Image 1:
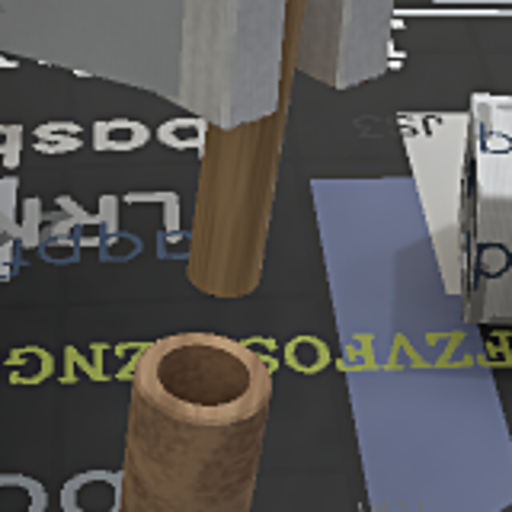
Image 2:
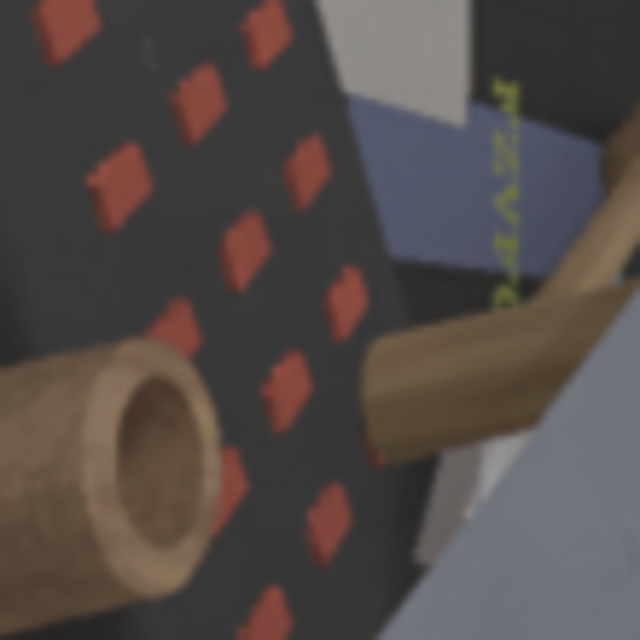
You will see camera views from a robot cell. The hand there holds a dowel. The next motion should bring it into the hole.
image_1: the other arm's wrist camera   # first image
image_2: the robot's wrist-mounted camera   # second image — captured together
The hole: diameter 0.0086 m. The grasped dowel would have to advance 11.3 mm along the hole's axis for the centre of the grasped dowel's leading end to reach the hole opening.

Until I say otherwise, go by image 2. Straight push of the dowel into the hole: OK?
Yes. It's lined up and straight, so push it straight in.
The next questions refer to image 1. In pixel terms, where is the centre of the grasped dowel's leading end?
(223, 278)
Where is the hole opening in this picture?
(203, 374)
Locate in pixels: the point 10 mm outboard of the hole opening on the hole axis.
(216, 287)
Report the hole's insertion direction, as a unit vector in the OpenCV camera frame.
[-0.19, 0.70, 0.69]
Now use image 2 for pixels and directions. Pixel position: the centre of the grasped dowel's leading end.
(383, 401)
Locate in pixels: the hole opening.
(161, 461)
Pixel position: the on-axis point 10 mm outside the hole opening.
(354, 414)
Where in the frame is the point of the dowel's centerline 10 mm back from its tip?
(573, 356)
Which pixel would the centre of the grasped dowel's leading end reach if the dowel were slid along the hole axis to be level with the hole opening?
(165, 453)
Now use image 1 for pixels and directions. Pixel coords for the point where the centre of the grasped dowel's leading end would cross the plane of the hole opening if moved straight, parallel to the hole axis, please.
(207, 377)
